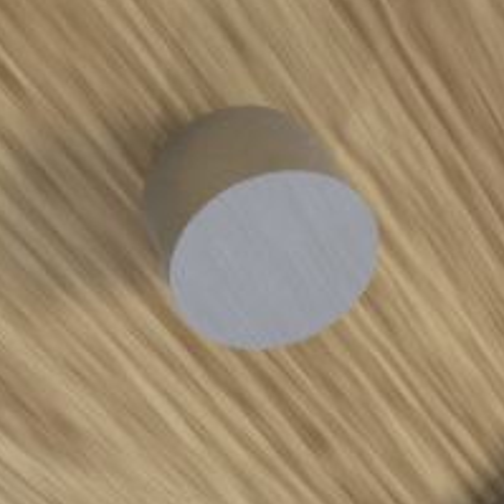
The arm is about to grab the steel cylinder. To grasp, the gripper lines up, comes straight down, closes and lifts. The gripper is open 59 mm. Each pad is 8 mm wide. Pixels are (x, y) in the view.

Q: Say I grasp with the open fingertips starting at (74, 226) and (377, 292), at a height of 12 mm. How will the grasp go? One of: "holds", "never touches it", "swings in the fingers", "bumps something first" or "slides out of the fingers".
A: holds
